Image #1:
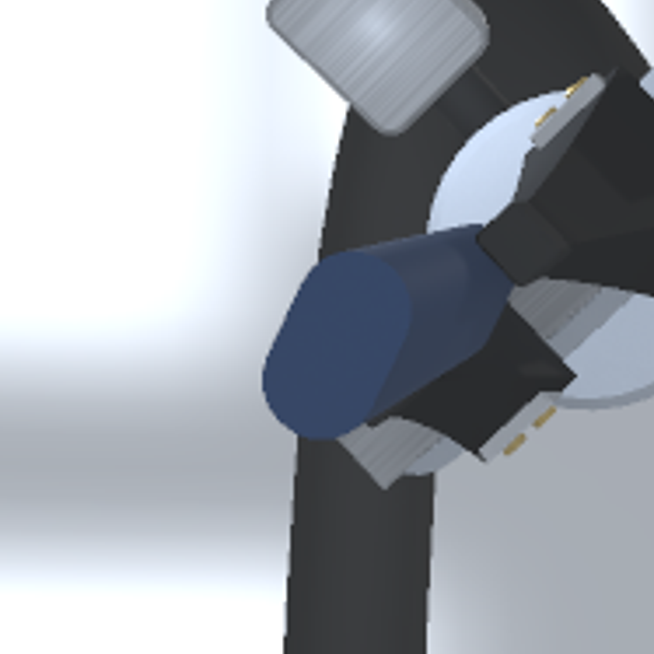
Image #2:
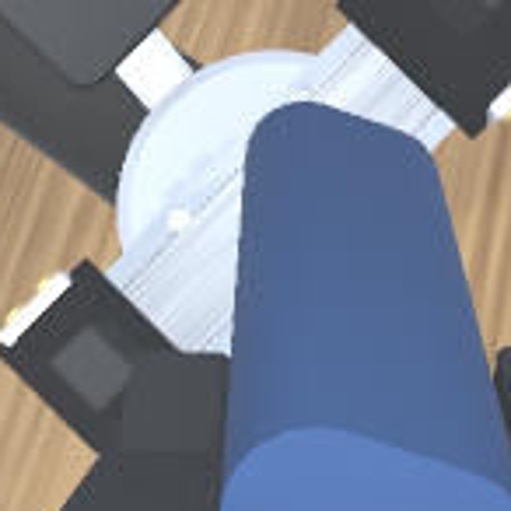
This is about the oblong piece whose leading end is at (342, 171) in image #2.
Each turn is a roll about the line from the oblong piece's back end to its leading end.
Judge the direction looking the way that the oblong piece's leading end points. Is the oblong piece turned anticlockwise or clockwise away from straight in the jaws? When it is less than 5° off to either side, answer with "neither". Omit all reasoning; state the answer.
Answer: clockwise
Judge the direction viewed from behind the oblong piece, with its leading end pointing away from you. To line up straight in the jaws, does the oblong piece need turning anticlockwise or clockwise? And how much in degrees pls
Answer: anticlockwise, 21°
